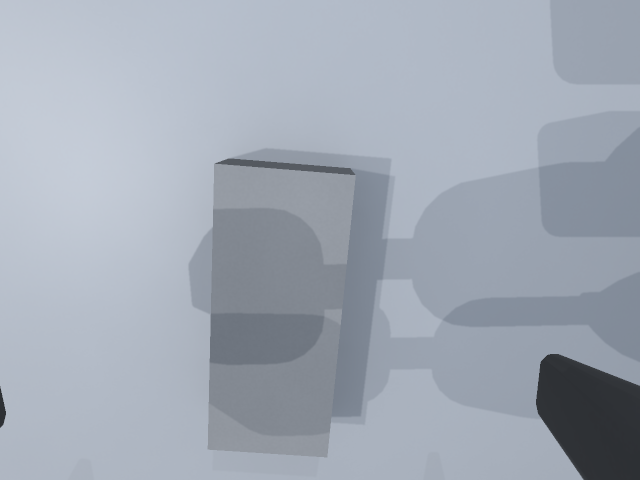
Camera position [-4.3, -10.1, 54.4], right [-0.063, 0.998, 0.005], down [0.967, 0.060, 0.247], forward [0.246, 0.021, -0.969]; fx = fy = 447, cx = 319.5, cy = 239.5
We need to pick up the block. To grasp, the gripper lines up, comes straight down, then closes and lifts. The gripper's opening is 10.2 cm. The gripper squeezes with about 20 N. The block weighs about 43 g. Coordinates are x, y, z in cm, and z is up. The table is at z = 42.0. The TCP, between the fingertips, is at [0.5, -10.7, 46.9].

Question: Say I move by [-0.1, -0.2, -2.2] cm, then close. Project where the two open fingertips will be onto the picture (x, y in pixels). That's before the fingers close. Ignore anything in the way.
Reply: [54, 335] and [484, 327]

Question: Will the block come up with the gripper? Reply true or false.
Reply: false
